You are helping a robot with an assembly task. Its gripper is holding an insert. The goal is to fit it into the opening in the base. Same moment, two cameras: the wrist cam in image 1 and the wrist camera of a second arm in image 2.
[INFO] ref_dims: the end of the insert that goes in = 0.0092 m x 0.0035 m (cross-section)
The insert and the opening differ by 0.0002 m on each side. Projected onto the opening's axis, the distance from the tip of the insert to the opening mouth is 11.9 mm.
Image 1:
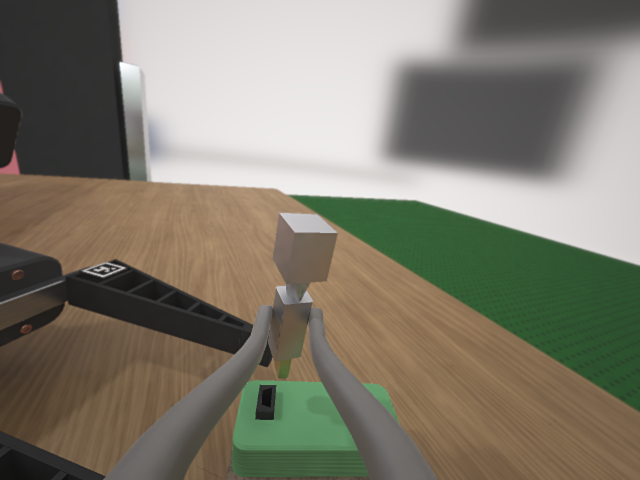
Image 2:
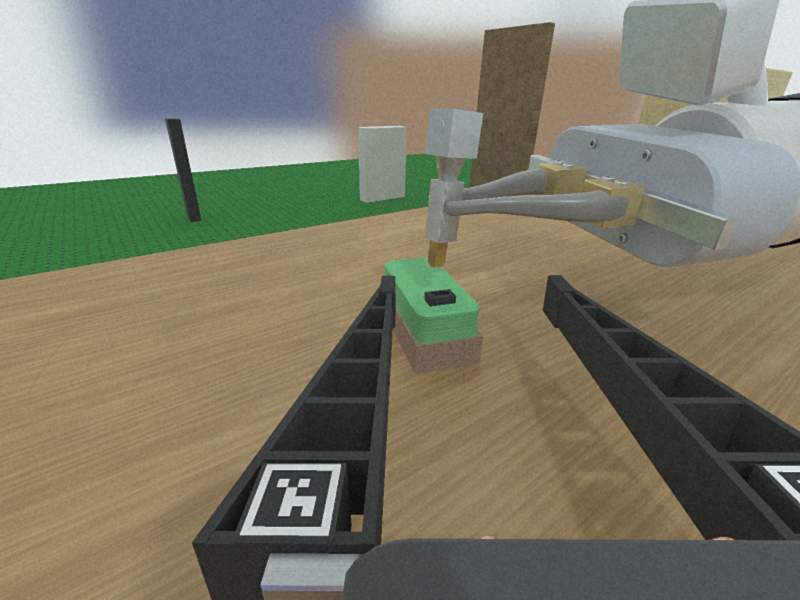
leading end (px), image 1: (279, 372)
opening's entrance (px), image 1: (266, 397)
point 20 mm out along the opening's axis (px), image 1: (269, 357)
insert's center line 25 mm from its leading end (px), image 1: (288, 324)
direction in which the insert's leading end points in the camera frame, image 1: [-0.18, 0.91, 0.37]
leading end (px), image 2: (436, 266)
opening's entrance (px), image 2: (440, 293)
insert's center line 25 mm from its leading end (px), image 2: (443, 212)
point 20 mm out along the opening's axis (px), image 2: (443, 253)
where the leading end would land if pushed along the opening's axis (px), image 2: (435, 289)
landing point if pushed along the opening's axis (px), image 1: (277, 395)
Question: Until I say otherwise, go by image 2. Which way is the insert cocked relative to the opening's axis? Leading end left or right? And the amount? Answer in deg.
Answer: left, 3 degrees
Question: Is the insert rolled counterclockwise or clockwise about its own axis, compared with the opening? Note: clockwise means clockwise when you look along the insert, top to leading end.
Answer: counterclockwise
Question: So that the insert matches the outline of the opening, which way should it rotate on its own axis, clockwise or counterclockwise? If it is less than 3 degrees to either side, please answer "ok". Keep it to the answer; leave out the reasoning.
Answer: clockwise
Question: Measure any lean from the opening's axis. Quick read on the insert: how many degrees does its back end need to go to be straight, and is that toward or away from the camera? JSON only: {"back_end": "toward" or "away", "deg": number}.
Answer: {"back_end": "toward", "deg": 5}
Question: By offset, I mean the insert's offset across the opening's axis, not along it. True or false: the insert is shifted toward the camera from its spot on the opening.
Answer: False
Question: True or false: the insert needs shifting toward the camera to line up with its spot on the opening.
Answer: True
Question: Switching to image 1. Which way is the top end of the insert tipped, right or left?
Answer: It's tipped right.
